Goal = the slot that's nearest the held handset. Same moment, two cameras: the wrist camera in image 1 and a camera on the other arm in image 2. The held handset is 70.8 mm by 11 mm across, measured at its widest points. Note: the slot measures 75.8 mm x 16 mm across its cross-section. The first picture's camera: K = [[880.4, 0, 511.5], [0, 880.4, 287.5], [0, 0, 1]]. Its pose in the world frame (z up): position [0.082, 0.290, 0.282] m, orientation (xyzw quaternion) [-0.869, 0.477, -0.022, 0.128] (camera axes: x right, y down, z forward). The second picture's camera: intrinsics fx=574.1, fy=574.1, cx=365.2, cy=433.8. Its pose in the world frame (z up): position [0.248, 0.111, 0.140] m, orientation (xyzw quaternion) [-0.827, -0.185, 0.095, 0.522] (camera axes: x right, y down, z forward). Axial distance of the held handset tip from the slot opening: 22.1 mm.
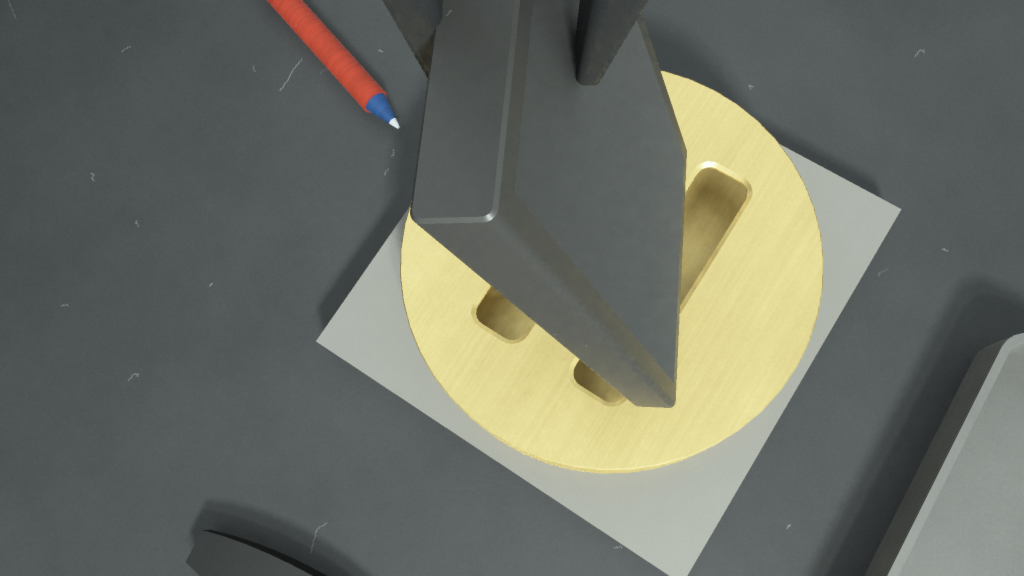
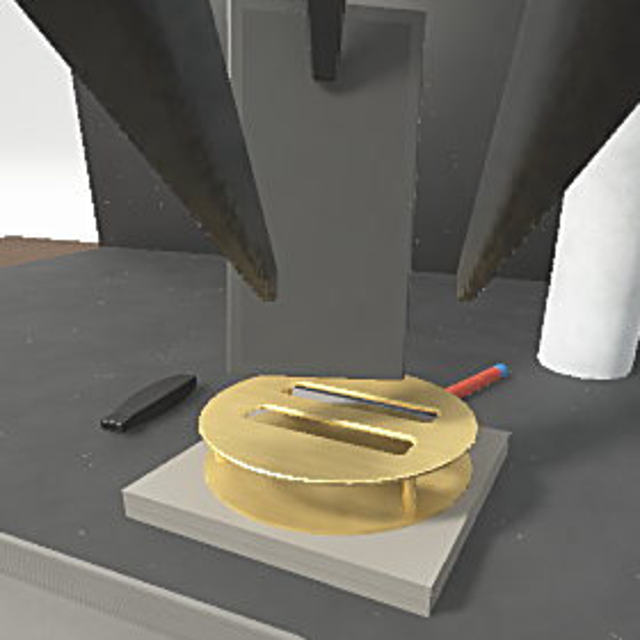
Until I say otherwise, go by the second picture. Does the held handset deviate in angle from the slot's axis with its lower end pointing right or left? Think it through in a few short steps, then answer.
Lower end at (317, 376)
50 mm back along its center line: (320, 248)
If it were straight, that would be at (316, 249)
The difference has a component of 3.8 px right
At about 2.64 px/mm, that's 3.8 / 2.64 = 1.4 mm
Its back end leans asin(1.4 / 50) = 2° that way, so its lower end points left
Answer: Left
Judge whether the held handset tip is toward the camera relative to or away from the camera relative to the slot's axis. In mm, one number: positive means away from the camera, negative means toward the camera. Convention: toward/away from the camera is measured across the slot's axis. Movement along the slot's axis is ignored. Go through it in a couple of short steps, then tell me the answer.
The second picture: lower end at (317, 376), slot at (326, 427)
The first picture: lower end at (660, 272), slot at (662, 280)
Let g be the gap along the axis, d the offset away from the second picture's camera, and s the offset to the right in the second picture
s ≈ -3.7 mm
In the second picture it looks 20.8 mm out along the axis: 0.9 g + 0.43 d = 20.8
In the first picture it looks -1.0 mm across the axis (right is positive): -0.97 d - 0.25 s = -1.0
Solving: g = 22.2 mm, d = 2.0 mm
Answer: 2.0
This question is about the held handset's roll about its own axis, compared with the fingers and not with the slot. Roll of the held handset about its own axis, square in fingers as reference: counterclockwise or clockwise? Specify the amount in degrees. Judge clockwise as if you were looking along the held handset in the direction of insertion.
6 degrees clockwise
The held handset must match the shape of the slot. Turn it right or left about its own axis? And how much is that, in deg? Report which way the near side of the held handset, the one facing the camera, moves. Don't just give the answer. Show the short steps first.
Across its lower end, its midline runs from (230, 373) to (401, 379)
Matched to the slot, that would run from (245, 369) to (397, 384)
So it's rolled about 28° right
Answer: 28 degrees left
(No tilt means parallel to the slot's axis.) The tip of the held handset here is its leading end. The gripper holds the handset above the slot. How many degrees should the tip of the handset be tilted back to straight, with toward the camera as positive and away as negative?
-14°
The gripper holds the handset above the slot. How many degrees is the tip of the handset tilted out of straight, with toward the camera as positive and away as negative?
+14°
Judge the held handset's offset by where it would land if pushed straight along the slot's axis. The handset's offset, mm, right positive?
-3.7 mm
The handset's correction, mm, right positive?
3.7 mm
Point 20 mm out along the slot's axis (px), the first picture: (668, 261)
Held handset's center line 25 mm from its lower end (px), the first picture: (643, 240)
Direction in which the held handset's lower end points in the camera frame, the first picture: [0.32, 0.28, 0.91]
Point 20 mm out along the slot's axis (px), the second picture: (326, 383)
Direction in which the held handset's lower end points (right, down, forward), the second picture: [-0.05, 0.98, 0.20]
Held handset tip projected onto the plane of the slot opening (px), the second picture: (317, 425)
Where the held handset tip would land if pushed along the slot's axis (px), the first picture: (654, 292)
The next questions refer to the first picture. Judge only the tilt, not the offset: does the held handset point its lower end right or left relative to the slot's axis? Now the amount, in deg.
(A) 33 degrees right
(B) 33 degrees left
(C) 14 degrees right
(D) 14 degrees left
C
